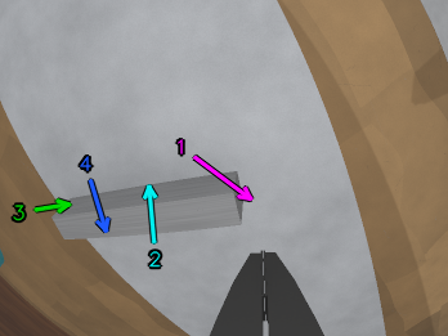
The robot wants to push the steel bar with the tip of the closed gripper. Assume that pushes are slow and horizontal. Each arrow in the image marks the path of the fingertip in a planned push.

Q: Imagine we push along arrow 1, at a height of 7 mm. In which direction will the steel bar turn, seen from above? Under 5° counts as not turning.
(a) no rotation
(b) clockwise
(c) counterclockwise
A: b

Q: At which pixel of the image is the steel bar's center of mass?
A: [135, 210]
